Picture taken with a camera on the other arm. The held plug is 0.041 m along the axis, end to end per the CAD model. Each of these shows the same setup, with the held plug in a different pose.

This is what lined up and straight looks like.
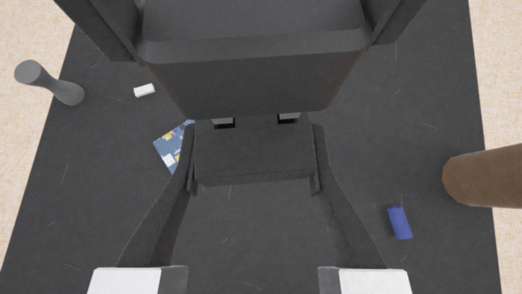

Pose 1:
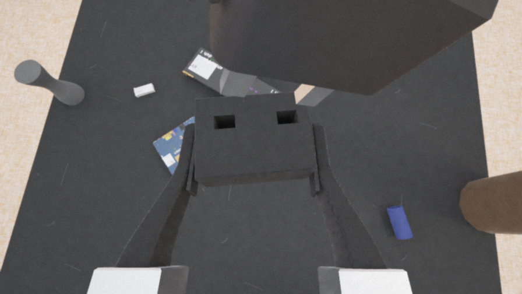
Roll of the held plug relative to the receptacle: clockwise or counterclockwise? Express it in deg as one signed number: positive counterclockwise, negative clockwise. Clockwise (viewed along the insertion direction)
0

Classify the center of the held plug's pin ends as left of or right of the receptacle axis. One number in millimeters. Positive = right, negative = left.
4
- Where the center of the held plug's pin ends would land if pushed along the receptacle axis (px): (267, 119)
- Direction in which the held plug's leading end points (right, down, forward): [-0.38, 0.32, 0.87]

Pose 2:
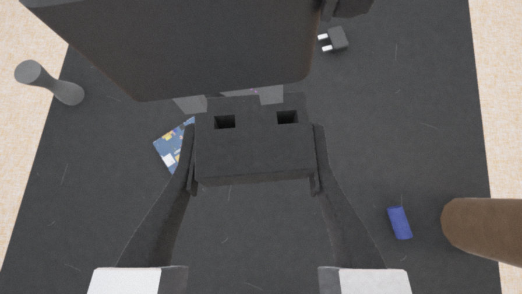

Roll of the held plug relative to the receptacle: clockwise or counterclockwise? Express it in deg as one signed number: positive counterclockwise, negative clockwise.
0

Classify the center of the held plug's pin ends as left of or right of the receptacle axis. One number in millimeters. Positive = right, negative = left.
-6
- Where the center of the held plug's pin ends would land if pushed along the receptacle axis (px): (237, 121)
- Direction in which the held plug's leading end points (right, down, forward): [0.10, 0.35, 0.93]

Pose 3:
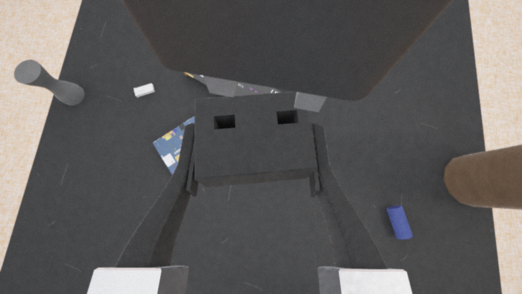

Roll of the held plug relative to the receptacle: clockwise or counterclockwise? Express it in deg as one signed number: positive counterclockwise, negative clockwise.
-16

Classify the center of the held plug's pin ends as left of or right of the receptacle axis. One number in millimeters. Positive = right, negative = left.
2
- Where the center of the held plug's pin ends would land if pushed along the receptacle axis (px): (263, 126)
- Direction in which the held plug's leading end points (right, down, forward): [-0.01, 0.31, 0.95]

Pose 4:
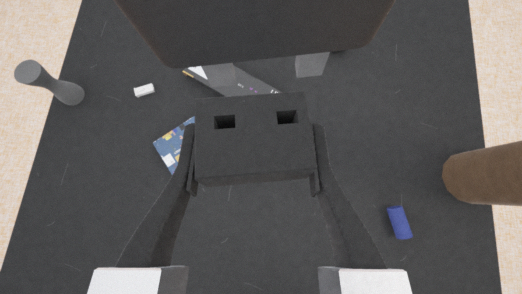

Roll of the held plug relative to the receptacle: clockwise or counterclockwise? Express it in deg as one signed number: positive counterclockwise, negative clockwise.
0

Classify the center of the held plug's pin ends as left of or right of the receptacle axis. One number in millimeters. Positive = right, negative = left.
3
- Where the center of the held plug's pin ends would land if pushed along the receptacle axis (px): (263, 112)
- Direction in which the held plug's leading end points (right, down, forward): [0.05, 0.27, 0.96]

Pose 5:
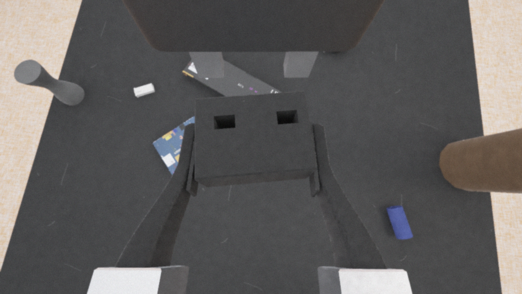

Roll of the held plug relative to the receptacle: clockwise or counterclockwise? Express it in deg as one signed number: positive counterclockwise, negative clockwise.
-3

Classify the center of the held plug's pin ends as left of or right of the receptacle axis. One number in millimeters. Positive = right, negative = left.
0
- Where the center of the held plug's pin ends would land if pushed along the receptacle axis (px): (255, 109)
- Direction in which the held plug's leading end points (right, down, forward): [-0.04, 0.29, 0.96]

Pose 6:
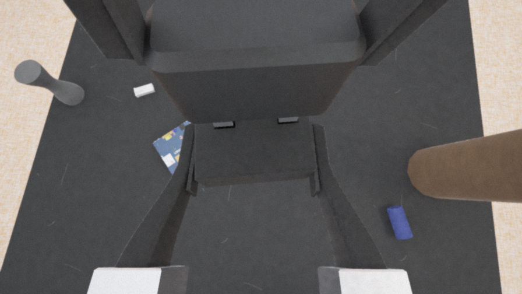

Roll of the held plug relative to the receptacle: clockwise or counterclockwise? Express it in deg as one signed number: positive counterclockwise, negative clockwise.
0

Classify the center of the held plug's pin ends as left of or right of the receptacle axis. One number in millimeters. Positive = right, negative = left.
0
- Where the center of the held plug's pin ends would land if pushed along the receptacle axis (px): (255, 119)
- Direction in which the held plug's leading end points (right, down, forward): [-0.02, 0.30, 0.95]
